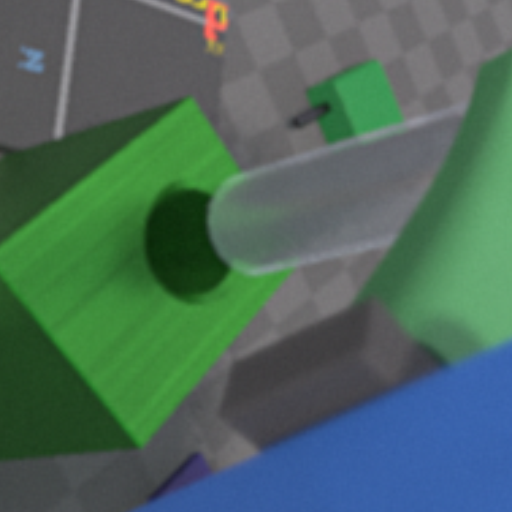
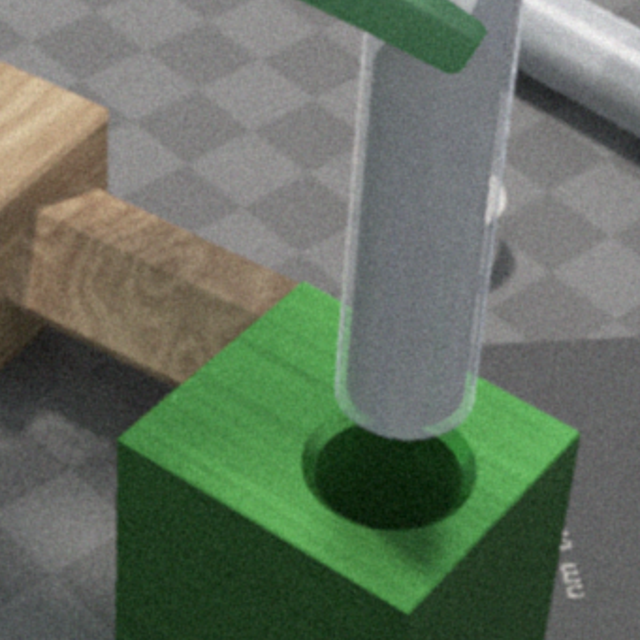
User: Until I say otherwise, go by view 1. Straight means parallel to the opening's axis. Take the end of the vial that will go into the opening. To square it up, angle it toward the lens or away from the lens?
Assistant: Toward the lens
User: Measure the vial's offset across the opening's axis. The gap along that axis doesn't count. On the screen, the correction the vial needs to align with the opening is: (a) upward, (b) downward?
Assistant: (b) downward
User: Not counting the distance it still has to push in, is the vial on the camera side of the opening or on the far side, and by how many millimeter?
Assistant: On the far side, 0.6 mm.
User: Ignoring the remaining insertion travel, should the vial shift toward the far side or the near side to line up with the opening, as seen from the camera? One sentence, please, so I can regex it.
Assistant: It should shift toward the near side.
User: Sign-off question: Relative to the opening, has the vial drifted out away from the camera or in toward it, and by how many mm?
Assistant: Out away from the camera, 0.6 mm
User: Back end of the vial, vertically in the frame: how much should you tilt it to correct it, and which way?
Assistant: 2°, down
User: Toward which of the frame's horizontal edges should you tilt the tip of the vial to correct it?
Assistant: Toward the top edge
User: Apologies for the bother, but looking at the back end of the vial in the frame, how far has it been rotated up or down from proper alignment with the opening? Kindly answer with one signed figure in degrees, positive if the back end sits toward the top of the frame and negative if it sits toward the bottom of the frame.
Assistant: +2°
